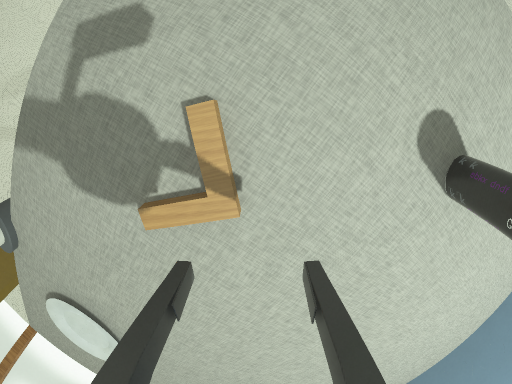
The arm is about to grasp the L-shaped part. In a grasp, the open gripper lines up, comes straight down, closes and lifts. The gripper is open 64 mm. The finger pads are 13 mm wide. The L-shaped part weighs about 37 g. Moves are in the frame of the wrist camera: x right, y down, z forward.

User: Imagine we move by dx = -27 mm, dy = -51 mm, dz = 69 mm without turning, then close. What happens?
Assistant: It's held firmly, and lifts cleanly.
